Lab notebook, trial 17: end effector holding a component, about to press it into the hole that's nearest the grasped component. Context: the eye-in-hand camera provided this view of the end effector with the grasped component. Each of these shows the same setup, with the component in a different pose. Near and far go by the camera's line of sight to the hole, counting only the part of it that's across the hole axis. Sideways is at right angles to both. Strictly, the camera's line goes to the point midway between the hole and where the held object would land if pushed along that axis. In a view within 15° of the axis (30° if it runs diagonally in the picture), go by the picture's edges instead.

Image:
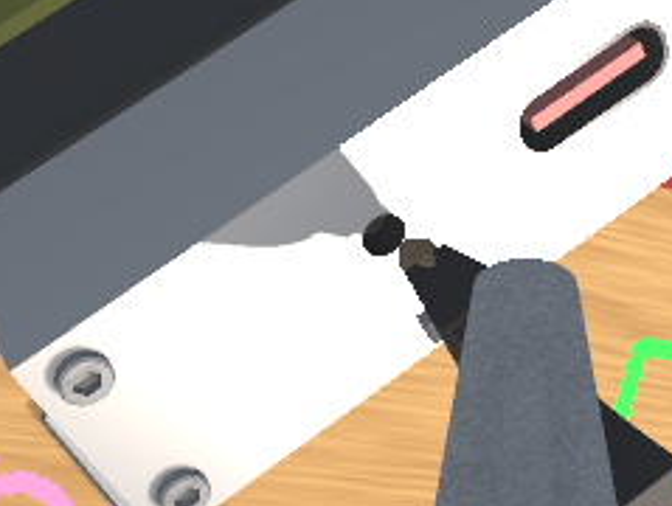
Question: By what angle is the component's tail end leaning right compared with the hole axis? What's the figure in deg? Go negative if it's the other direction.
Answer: 0
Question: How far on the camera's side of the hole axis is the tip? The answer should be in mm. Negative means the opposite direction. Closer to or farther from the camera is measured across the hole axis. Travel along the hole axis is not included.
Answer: -1.3
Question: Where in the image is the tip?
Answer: x=409, y=248
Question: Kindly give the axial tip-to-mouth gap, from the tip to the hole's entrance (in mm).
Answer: 3.4 mm

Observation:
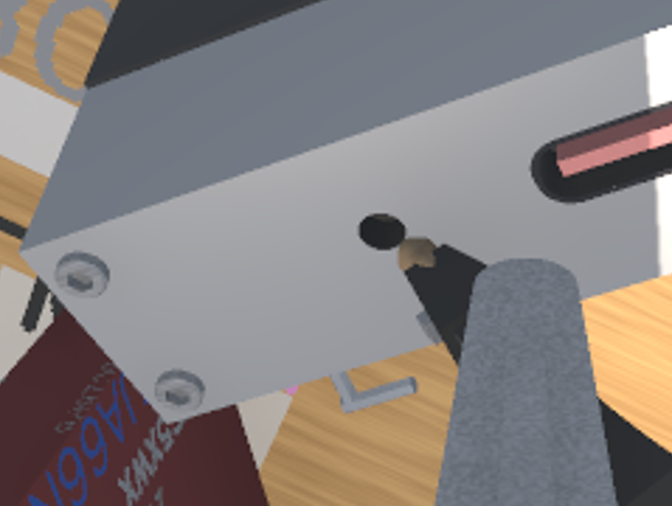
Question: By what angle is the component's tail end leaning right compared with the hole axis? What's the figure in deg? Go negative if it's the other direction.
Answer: +29
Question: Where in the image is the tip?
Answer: x=409, y=248
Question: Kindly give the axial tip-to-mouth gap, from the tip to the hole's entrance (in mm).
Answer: 2.8 mm

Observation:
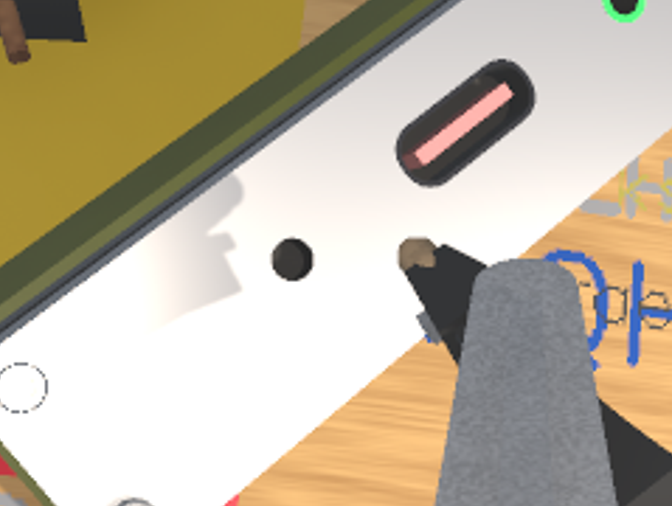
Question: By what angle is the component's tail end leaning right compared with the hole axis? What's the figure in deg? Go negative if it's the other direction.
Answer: +11
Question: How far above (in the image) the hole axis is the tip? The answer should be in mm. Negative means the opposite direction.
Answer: +0.3
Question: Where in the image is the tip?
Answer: x=409, y=248
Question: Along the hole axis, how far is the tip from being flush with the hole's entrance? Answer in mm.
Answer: Unclear from nearly end-on: roughly 22 to 42 mm. A side view would settle it.

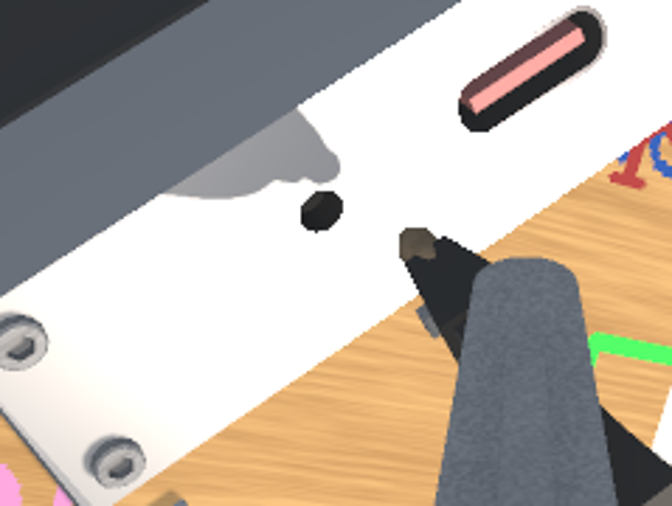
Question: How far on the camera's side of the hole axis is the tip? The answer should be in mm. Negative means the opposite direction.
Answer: -3.8
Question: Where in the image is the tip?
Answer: x=409, y=237
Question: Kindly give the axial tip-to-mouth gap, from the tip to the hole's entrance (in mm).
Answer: 10.1 mm
